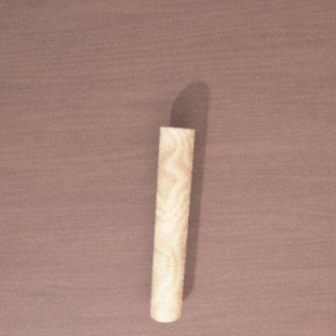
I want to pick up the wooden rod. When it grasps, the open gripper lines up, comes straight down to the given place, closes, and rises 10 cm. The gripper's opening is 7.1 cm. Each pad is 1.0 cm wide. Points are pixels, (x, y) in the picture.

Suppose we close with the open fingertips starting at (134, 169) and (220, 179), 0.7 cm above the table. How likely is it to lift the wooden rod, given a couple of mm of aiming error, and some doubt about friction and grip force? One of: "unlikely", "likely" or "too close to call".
likely
